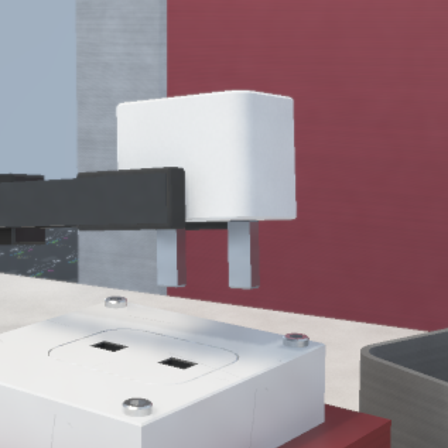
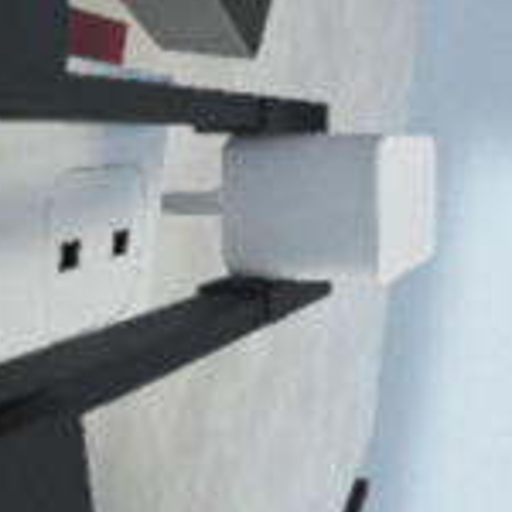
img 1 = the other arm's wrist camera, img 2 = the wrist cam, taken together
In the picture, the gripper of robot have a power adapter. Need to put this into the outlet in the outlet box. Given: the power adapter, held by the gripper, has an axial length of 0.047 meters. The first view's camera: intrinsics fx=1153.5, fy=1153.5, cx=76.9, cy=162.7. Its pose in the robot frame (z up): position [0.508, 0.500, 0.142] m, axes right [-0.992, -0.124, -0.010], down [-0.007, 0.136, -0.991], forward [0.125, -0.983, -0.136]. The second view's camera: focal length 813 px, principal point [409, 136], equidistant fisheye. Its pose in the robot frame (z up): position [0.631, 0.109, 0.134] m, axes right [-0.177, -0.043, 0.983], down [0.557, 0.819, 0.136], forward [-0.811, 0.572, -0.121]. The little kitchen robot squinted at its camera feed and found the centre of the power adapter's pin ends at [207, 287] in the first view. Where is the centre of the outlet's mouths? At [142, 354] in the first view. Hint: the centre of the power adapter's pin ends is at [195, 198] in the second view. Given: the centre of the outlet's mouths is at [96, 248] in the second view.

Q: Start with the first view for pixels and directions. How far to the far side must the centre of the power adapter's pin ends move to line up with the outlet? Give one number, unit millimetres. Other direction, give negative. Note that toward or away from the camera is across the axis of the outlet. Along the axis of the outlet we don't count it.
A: -3
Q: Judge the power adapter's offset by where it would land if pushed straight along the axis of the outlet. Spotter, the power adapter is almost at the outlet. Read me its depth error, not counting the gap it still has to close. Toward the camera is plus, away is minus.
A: -3 mm
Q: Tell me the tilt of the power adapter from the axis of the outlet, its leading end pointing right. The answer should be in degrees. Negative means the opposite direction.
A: 1.1
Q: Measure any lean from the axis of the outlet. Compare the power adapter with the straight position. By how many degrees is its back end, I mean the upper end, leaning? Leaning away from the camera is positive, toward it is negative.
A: +11.6°
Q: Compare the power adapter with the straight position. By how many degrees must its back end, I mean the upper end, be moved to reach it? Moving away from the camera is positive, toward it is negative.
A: -11.6°
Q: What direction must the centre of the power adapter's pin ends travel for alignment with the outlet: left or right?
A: left
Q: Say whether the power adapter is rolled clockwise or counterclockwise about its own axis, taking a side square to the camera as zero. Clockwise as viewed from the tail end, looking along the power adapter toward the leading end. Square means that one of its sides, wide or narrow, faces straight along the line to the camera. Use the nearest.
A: clockwise
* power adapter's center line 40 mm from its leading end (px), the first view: [204, 128]
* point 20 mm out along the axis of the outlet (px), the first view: [142, 276]
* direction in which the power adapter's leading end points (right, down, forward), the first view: [0.01, 1.00, -0.07]
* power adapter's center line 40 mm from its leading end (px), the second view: [376, 201]
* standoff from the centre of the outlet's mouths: 17 mm
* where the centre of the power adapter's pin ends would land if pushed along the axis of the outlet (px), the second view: [126, 186]
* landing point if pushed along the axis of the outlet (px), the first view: [207, 351]
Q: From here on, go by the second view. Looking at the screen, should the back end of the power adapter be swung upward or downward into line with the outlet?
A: downward
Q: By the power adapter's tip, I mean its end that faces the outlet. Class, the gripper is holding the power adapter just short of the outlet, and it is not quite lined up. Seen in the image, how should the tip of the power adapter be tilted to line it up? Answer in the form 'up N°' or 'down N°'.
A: up 7.0°
